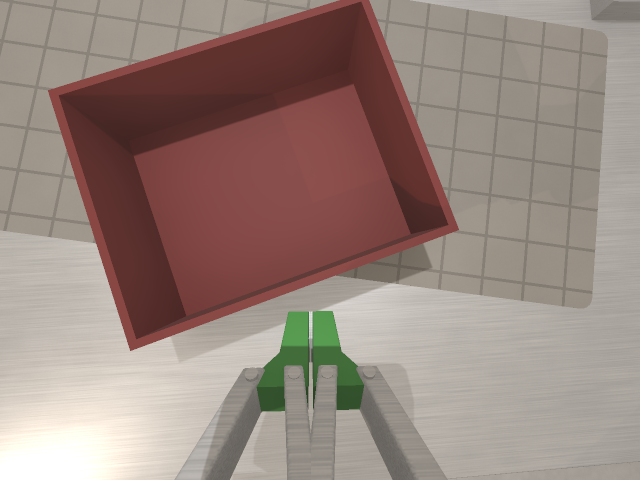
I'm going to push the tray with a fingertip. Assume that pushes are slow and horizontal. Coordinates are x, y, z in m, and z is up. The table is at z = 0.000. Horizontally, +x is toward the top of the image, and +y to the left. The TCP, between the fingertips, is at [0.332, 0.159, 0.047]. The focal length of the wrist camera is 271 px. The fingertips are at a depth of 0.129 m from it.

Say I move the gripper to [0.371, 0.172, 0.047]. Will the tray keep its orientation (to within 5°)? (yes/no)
yes

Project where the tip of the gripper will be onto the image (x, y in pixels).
[284, 242]

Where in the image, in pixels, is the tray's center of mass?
[266, 181]

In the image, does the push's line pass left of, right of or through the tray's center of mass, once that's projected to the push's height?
Through it

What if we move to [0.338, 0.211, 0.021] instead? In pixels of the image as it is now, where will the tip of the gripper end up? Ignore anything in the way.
[219, 302]

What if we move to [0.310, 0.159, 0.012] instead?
[310, 346]

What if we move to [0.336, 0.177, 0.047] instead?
[271, 314]
